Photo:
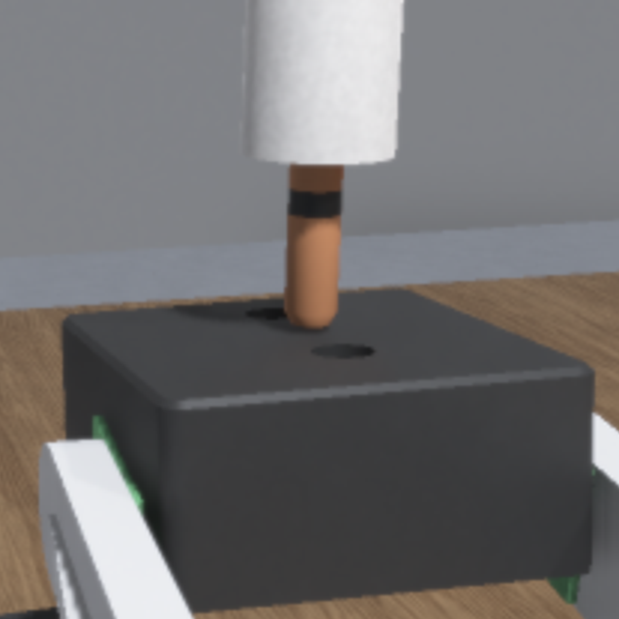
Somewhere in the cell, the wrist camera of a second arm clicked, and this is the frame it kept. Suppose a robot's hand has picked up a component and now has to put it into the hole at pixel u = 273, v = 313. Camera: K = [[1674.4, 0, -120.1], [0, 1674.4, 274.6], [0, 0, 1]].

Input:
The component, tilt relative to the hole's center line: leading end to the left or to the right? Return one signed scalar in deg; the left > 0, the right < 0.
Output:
3
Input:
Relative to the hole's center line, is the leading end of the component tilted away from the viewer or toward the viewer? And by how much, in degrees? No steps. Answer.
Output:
away, 2°
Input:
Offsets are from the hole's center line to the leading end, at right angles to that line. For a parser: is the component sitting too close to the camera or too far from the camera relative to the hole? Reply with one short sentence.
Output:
It is too close to the camera.
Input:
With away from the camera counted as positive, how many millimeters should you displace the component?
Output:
7.3 mm
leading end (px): (309, 322)
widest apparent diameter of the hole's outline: 57 px
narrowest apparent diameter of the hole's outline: 11 px
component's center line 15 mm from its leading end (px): (317, 146)
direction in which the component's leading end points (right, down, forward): [0.01, 0.98, 0.21]
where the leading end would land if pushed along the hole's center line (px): (310, 330)
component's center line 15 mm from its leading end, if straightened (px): (307, 145)
